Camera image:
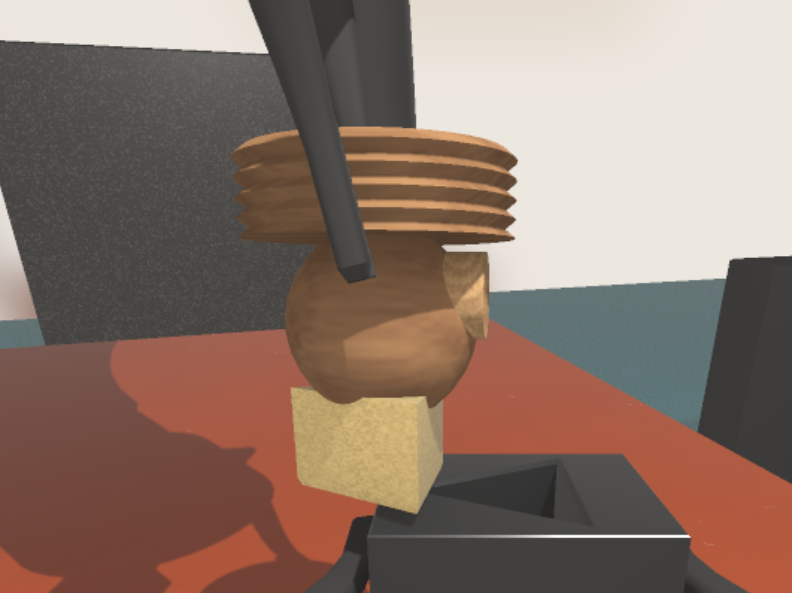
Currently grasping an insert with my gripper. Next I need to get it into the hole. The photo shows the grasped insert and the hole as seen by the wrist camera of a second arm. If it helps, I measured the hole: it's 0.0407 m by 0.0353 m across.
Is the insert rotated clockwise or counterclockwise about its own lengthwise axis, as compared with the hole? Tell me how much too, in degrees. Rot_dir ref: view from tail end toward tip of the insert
Clockwise, 7 deg
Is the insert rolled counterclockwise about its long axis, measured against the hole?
No
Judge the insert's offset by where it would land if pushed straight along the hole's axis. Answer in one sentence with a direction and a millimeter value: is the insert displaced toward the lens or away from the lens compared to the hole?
It is displaced 6.8 mm toward the lens.
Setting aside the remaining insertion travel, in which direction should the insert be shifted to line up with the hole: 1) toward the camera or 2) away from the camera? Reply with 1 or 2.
2
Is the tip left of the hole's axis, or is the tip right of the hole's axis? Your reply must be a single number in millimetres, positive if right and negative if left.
-27.6
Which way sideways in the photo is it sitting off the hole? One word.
left
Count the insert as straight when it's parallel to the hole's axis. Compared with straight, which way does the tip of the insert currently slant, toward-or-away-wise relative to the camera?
Toward the camera
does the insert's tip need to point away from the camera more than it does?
yes
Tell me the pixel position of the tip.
(386, 487)
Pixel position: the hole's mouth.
(516, 487)
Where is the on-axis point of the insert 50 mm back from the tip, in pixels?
(378, 227)
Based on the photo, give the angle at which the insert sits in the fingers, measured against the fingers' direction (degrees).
13 deg
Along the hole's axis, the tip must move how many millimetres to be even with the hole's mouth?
2.5 mm
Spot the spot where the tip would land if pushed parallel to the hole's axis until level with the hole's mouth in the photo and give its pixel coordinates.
(387, 498)
